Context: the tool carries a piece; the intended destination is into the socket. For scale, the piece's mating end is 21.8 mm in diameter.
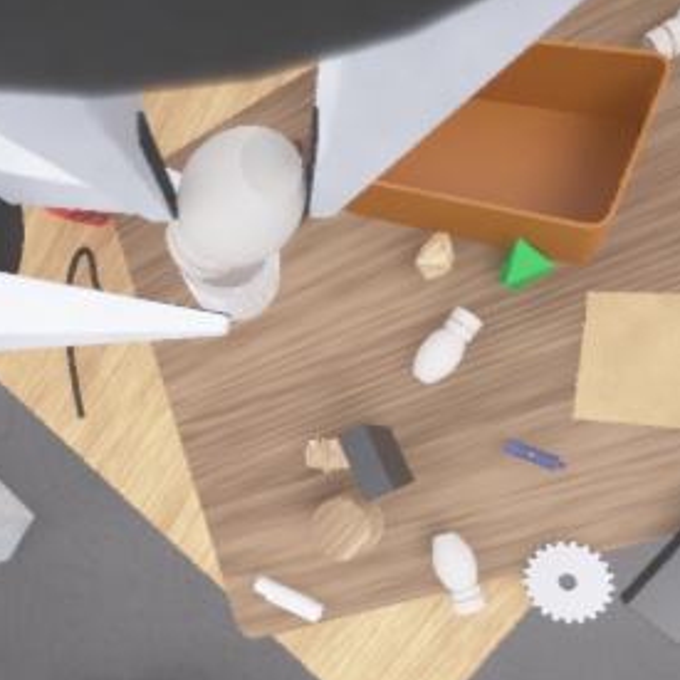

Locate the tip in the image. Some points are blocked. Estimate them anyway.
(203, 241)

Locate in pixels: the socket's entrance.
(226, 247)

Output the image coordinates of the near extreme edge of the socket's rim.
(239, 286)

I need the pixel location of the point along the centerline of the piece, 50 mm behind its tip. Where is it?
(262, 176)

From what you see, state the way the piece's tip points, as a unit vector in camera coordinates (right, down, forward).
[-0.37, -0.03, 0.93]

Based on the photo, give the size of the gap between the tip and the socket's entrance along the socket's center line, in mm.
6.4 mm

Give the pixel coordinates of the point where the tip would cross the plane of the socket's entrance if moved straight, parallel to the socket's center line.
(206, 248)

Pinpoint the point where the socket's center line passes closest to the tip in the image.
(224, 240)

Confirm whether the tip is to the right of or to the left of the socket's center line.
Left

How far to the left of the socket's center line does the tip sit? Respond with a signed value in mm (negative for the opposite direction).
5.9

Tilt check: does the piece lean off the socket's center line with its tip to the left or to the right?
Left

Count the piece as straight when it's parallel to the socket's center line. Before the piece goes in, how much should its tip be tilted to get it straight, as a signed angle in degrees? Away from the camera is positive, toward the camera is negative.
-9°

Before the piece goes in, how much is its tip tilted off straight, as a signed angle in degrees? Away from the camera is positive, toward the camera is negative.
+9°
